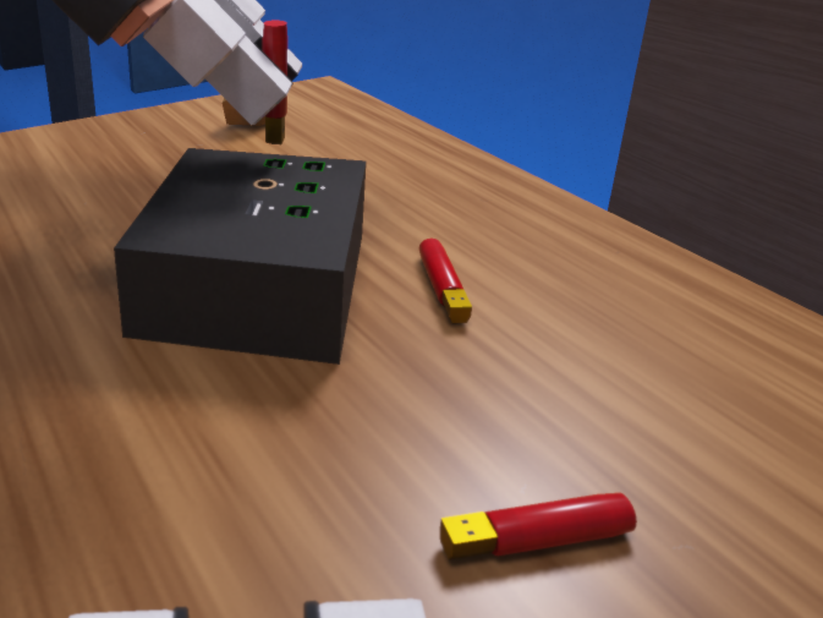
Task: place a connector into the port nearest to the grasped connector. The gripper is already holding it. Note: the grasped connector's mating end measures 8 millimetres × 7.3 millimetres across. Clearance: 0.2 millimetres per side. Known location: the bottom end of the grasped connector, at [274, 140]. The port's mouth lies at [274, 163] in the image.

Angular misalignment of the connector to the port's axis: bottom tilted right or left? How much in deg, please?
0.0 degrees
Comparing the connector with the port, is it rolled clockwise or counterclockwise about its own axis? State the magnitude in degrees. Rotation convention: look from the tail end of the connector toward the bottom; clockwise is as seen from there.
Can't tell exactly from this view: probably between 17.0 degrees clockwise and 14.0 degrees counterclockwise. A closer look or another angle would help.
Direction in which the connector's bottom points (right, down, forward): [0.01, 0.91, 0.42]
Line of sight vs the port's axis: 66.3 degrees
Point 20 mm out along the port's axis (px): [275, 119]
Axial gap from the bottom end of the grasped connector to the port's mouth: 10.3 mm
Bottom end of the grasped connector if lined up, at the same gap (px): [274, 140]
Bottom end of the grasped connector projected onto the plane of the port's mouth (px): [274, 163]
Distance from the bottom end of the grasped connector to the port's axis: 0.0 mm
